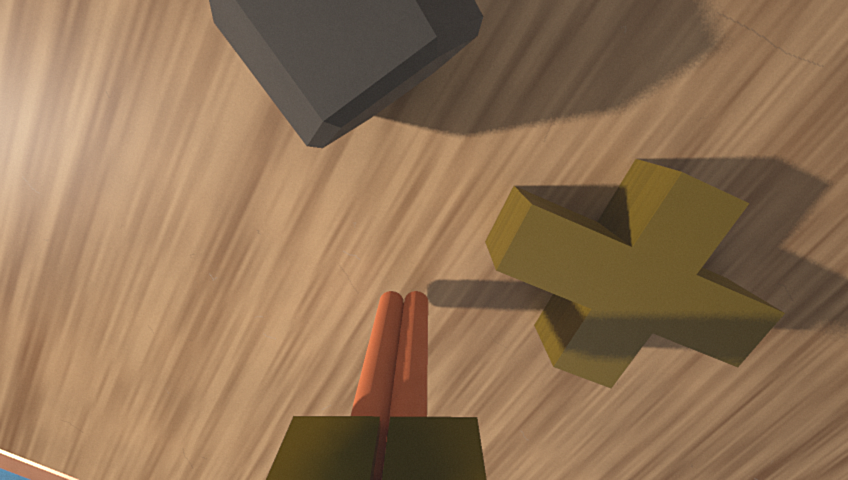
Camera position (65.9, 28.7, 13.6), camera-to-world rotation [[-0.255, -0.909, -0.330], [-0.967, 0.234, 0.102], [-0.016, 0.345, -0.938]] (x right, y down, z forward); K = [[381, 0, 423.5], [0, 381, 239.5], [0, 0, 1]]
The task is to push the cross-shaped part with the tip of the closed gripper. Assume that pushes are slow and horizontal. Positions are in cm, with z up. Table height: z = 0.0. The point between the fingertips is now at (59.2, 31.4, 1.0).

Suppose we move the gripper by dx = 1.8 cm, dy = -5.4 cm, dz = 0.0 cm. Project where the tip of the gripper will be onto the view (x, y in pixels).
(539, 225)

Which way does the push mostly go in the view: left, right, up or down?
right

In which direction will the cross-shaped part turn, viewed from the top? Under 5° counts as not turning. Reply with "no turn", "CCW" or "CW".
CW

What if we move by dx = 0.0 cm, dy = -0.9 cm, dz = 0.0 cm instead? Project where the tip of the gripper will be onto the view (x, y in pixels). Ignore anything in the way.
(428, 299)

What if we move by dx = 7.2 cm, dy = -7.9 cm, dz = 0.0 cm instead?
(596, 37)

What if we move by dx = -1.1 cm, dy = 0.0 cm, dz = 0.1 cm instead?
(411, 330)

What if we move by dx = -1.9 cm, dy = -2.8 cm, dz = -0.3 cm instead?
(484, 325)

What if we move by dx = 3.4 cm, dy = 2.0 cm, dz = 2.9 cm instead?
(296, 268)
